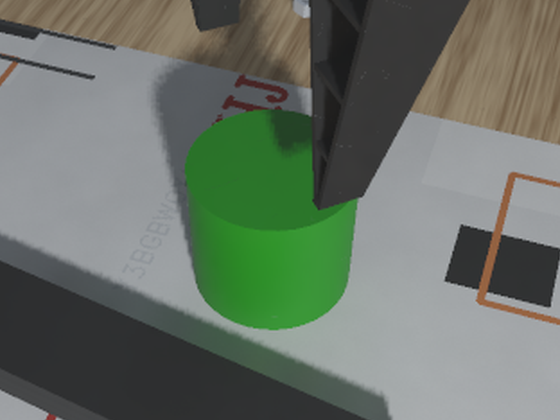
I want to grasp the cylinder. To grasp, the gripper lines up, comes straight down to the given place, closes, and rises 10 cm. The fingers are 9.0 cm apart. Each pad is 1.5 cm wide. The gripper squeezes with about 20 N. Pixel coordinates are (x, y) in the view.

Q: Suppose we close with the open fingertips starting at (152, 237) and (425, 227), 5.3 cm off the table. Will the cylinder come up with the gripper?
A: No
